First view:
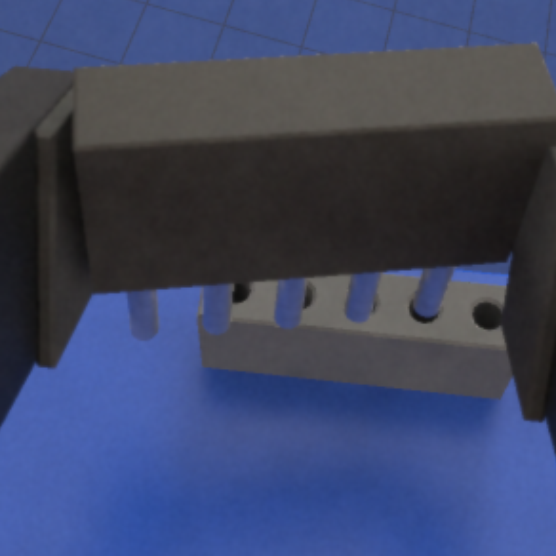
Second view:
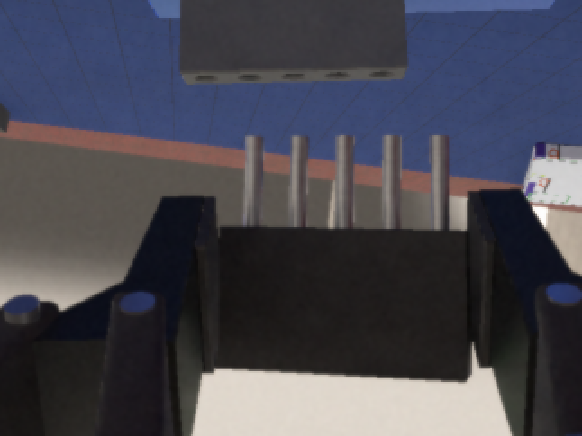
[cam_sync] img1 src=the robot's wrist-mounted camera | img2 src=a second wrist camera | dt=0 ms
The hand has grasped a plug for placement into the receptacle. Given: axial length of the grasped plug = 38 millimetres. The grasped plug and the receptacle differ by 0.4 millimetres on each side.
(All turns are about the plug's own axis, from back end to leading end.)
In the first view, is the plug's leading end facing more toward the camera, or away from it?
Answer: away
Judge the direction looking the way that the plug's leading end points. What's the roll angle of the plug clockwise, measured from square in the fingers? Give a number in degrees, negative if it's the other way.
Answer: -13
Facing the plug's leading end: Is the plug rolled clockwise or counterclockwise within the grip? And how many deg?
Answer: clockwise, 13°
